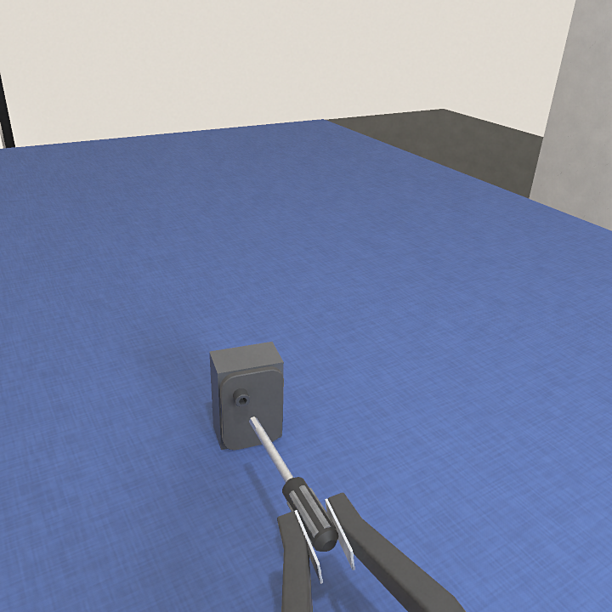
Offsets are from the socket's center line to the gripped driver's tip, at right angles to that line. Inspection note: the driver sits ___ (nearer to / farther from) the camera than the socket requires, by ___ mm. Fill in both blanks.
Nearer to, 3.7 mm

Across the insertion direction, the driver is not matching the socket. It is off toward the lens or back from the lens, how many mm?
Toward the lens, 3.7 mm.

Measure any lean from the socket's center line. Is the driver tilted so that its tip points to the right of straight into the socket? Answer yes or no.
no

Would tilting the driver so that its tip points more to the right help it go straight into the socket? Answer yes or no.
yes

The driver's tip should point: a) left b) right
b

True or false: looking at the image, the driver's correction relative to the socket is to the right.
False
